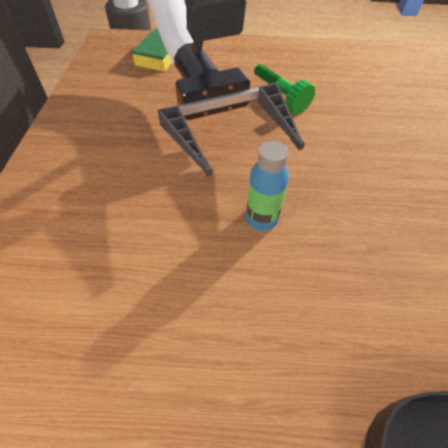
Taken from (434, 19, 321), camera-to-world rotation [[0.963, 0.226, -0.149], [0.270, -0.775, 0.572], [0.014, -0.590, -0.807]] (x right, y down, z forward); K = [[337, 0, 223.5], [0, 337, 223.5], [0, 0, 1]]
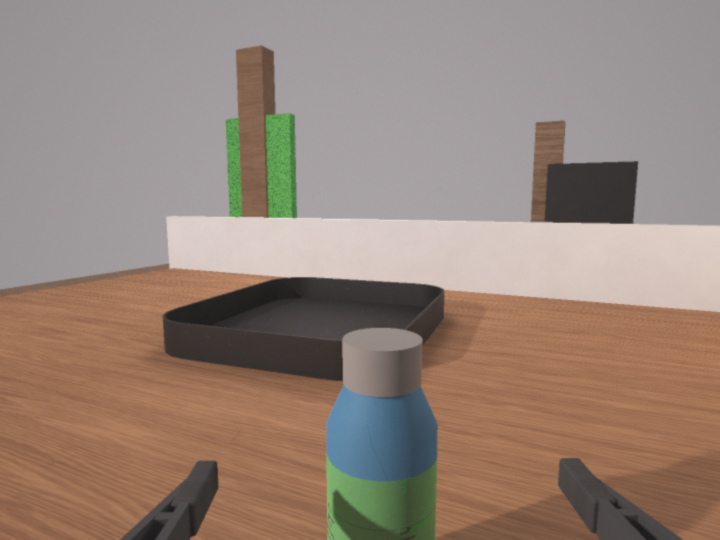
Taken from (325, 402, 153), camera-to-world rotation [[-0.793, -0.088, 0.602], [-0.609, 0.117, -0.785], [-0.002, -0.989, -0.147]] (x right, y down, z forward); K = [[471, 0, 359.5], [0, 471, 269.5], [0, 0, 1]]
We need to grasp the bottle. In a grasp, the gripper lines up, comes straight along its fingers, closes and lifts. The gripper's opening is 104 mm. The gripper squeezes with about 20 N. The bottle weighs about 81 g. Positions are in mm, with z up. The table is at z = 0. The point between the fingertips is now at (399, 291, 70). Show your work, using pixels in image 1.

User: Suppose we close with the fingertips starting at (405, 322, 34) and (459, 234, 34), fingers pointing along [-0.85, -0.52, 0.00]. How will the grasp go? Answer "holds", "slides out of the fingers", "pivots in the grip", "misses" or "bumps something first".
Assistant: Open fingertips: (265, 165) and (298, 233)
Their height above the table: 34 mm
Way in: clear.
The fingers overlap it by 2 mm from their tips.
They meet a corner or a slope.
That's too steep for friction to hold.
Answer: slides out of the fingers
